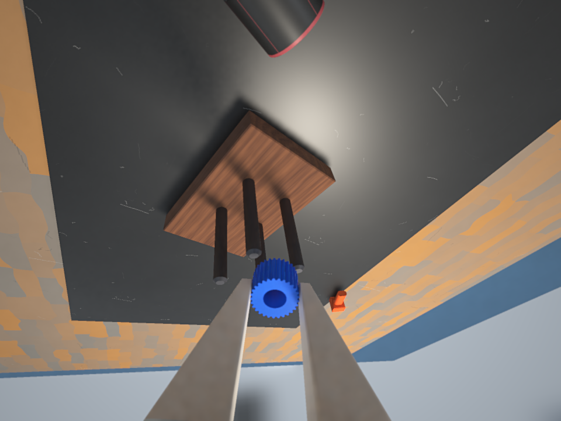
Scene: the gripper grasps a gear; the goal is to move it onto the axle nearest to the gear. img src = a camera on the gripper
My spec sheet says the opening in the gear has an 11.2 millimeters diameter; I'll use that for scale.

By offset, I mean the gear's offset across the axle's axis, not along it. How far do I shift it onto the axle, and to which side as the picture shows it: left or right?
10 mm to the left

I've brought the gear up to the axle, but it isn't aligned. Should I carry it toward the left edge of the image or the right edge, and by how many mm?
The left edge, 10 mm

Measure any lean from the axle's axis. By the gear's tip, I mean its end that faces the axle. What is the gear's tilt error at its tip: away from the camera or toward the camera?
The tip is off by 26° away from the camera.

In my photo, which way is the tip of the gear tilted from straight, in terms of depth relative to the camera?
Away from the camera

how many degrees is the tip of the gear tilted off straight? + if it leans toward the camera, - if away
-26°

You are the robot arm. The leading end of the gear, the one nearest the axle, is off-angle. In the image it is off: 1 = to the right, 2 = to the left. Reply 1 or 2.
1

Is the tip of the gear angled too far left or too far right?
Too far right

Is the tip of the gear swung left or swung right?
It's swung right.
